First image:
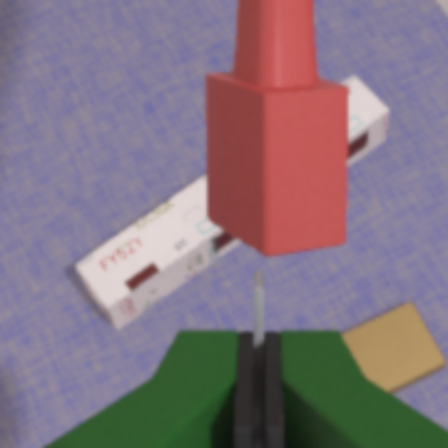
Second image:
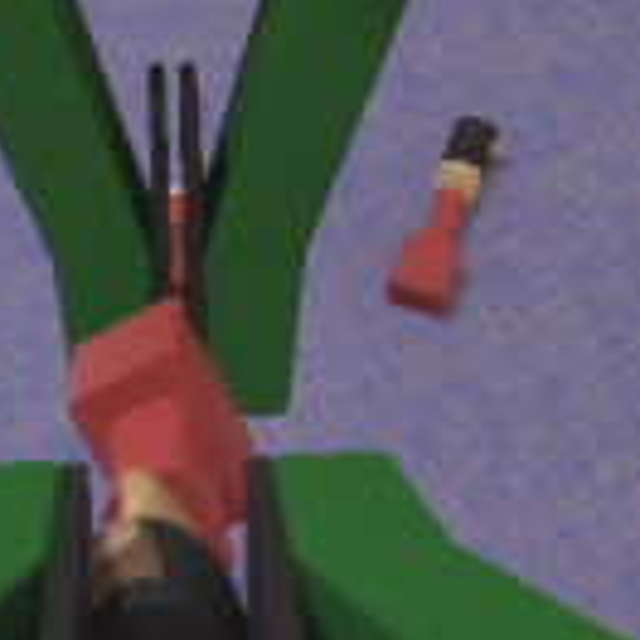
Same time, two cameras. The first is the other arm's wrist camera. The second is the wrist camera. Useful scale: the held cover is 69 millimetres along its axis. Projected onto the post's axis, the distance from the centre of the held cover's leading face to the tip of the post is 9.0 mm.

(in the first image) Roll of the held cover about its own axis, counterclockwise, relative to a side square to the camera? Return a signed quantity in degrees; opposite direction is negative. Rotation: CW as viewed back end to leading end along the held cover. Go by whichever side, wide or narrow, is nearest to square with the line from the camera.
27.9

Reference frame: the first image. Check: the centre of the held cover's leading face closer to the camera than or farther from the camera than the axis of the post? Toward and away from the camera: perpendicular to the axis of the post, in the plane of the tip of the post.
Closer

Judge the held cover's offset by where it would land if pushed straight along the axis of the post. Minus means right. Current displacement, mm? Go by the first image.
-2.0 mm

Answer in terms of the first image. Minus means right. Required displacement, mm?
2.0 mm

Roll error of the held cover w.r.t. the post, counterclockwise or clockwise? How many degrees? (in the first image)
Counterclockwise, 27.0 deg

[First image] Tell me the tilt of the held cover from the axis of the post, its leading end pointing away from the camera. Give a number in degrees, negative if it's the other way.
0.0
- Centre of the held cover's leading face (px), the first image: [274, 232]
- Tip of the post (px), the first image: [258, 278]
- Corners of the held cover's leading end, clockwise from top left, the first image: [205, 220], [281, 209], [348, 244], [265, 258]
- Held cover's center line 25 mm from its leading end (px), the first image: [274, 32]
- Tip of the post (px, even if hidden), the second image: [184, 442]
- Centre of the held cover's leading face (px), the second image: [164, 396]
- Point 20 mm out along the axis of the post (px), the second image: [188, 509]
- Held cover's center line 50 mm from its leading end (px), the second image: [170, 590]
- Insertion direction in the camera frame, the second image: [0.01, -0.23, 0.97]
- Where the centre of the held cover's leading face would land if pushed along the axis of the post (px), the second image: [163, 370]
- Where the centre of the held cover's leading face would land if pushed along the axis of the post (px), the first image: [273, 299]

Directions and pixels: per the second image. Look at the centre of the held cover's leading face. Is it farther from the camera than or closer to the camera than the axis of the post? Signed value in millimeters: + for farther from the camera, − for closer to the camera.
-7.8
